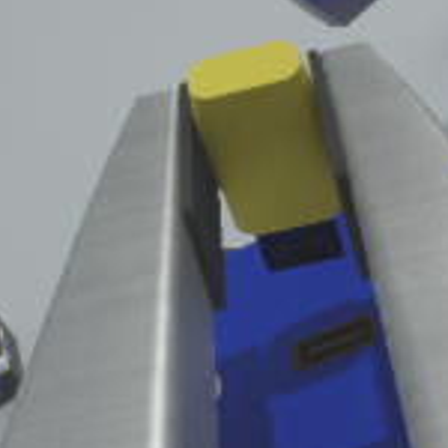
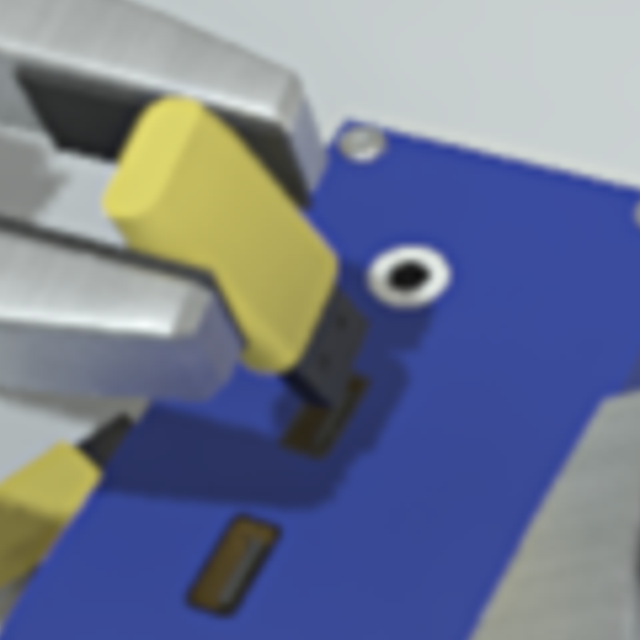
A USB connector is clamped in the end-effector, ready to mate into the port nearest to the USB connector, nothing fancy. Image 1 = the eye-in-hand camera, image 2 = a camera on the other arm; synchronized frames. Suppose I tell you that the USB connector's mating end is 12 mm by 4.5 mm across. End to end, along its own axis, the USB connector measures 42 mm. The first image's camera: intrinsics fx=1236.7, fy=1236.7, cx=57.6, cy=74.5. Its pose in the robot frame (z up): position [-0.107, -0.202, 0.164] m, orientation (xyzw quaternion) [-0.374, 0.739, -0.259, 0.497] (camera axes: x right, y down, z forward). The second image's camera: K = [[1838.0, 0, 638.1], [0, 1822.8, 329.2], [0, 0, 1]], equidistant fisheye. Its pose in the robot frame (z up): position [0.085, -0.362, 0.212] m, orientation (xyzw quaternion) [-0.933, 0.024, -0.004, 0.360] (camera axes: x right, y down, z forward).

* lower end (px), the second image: [339, 364]
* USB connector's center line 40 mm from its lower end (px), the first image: [246, 80]
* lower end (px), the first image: [304, 254]
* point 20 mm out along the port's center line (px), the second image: [302, 304]
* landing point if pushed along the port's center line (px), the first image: [344, 314]
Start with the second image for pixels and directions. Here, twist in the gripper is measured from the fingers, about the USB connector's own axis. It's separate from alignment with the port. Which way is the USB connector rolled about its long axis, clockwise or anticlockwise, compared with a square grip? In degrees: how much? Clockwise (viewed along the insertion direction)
0 degrees
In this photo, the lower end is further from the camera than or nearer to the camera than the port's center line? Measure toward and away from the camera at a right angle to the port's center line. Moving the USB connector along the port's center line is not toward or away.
nearer
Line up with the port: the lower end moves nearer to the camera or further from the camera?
further
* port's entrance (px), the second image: [325, 412]
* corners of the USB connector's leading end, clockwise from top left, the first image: [264, 251], [340, 234], [345, 257], [268, 274]
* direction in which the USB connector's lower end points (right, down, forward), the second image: [0.34, 0.52, 0.79]
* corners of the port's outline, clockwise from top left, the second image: [329, 371], [365, 381], [321, 454], [284, 443]
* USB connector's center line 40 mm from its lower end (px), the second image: [161, 168]
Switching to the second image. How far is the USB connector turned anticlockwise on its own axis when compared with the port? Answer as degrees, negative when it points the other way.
0
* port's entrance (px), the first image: [333, 342]
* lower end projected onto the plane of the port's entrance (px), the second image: [354, 437]
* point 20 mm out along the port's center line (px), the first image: [272, 253]
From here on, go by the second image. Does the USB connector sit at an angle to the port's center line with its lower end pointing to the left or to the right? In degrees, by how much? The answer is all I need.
right, 21 degrees
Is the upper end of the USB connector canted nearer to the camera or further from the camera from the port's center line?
nearer
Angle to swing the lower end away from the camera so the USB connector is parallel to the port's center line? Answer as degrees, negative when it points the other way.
-3
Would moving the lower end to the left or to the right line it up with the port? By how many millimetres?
left, 2.8 mm
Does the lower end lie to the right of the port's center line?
yes
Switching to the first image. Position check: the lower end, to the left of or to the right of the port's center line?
right
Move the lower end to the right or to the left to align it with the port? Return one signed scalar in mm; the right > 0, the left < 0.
-3.9
